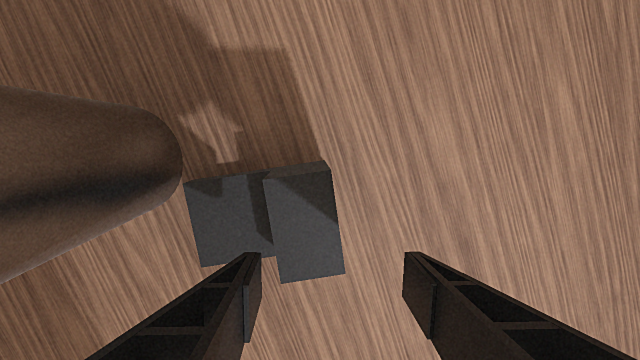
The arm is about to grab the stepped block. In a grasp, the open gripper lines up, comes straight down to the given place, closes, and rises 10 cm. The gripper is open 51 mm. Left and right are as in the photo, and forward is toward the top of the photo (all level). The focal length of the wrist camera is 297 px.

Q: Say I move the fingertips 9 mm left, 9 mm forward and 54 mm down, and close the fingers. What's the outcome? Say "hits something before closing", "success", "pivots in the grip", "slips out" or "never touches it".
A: success

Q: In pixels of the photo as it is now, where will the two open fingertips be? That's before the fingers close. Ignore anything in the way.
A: (259, 211) and (355, 211)

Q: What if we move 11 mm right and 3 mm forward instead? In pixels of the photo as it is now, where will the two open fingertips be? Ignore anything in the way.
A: (293, 267) and (434, 266)

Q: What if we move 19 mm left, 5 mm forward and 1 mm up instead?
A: (206, 262) and (352, 262)

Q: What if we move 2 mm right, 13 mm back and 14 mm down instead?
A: (273, 288) and (396, 287)
